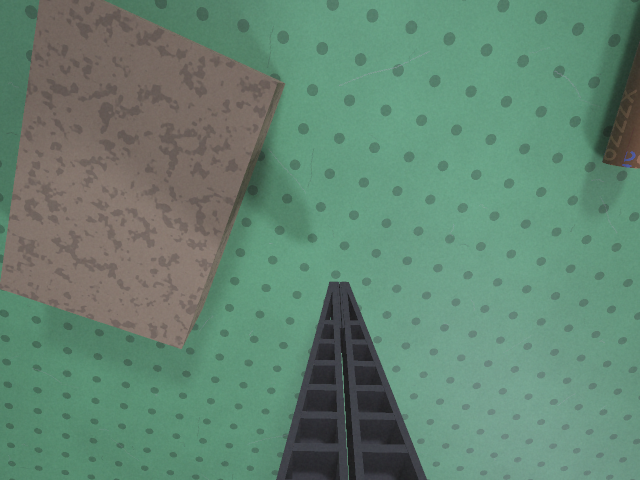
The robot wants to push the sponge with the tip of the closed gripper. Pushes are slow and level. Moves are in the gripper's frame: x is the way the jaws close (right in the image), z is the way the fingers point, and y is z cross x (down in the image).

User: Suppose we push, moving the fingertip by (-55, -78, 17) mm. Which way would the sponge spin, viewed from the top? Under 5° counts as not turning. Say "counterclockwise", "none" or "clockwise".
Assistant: counterclockwise
